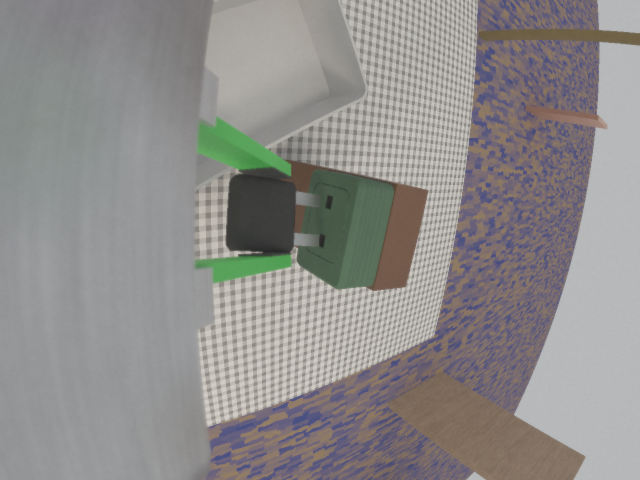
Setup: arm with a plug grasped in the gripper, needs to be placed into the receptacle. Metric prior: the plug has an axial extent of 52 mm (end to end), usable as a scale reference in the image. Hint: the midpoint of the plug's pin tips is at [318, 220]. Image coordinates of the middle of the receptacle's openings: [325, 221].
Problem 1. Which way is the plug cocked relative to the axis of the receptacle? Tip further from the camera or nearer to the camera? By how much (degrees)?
0°
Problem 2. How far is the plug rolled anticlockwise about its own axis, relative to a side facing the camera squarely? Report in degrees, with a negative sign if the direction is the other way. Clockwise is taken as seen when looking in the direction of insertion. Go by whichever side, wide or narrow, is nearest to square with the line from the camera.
+7
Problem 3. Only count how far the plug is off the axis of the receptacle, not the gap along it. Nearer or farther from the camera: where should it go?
nearer
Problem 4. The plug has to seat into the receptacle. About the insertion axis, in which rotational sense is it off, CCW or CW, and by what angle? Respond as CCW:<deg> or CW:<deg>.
CCW:17
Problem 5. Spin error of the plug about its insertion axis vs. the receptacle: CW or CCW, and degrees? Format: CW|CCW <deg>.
CCW 17
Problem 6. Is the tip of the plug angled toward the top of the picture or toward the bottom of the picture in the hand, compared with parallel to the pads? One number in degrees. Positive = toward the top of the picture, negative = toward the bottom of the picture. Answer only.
-3
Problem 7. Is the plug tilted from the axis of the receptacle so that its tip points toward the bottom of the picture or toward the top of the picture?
down
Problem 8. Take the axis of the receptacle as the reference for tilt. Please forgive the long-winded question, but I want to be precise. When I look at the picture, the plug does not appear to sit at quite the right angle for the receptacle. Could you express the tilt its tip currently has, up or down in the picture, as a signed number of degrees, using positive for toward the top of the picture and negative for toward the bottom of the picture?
-2°
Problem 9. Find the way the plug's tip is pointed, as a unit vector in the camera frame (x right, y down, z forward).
[0.79, 0.06, 0.61]
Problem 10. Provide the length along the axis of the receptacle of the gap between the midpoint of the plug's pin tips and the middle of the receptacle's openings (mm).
3 mm
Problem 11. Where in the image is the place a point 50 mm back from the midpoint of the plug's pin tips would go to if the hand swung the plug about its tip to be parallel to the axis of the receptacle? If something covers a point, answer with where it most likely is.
[234, 216]
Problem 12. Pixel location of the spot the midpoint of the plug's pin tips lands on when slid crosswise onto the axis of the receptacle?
[321, 221]
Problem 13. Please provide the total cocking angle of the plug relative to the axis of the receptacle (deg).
2°
